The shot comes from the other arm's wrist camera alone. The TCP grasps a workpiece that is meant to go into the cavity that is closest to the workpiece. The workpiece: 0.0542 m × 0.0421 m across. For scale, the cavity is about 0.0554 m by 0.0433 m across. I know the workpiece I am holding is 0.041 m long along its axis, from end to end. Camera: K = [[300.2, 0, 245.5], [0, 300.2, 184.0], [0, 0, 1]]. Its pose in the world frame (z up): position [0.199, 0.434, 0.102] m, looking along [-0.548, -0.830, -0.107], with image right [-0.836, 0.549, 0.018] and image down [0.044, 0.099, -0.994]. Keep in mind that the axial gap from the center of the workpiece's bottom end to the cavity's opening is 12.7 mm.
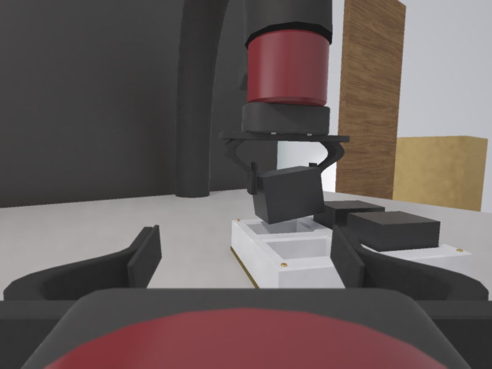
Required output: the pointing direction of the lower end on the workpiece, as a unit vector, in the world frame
[-0.15, 0.06, -0.99]

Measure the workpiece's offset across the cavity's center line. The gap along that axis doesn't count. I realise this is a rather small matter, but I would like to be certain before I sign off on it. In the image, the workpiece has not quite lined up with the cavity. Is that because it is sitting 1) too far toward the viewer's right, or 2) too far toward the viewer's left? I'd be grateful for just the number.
1

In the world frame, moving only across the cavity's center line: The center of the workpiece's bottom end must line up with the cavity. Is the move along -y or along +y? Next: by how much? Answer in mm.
-y, 5.9 mm

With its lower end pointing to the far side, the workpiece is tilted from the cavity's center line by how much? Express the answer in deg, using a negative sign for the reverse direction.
3

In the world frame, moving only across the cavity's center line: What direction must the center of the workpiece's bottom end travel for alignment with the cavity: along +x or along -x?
+x

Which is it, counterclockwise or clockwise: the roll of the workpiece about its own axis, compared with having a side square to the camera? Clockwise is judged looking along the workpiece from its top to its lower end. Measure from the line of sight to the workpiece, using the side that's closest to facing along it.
Counterclockwise

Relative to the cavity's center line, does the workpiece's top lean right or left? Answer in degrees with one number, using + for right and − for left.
-9

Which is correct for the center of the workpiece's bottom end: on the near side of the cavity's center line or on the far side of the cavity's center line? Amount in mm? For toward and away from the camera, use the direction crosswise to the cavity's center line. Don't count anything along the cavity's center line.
Can't tell exactly from this view: probably between 7.0 mm to the near side and 10.0 mm to the far side. A closer look or another angle would help.
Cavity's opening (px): (279, 226)
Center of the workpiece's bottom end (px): (288, 213)
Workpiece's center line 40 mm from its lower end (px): (283, 172)
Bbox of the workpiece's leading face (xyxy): [255, 204, 325, 224]
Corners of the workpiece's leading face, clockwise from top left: (255, 215), (304, 204), (325, 212), (268, 224)
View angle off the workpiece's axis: 75 degrees
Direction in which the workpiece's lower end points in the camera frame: [0.14, 0.98, 0.14]
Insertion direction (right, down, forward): [-0.02, 0.99, 0.11]
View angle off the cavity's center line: 76 degrees
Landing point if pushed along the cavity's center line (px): (288, 227)
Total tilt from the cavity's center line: 9 degrees
